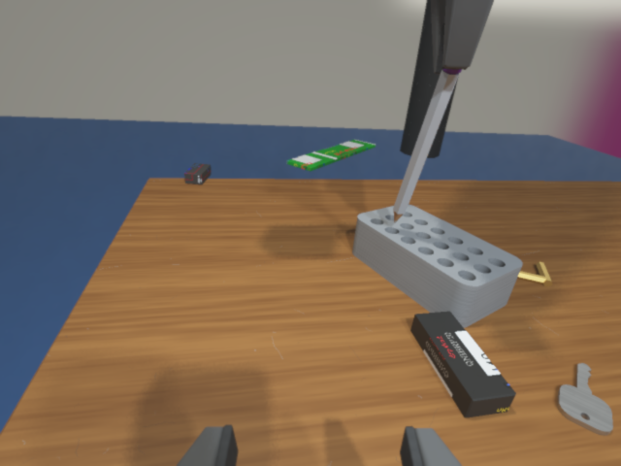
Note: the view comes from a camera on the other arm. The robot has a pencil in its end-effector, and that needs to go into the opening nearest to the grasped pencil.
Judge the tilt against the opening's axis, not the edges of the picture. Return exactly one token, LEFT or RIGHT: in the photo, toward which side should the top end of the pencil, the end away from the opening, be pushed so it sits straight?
LEFT
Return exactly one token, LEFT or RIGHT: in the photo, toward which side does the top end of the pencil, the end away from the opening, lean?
RIGHT
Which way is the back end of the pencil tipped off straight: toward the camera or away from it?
The back end is tipped toward the camera.
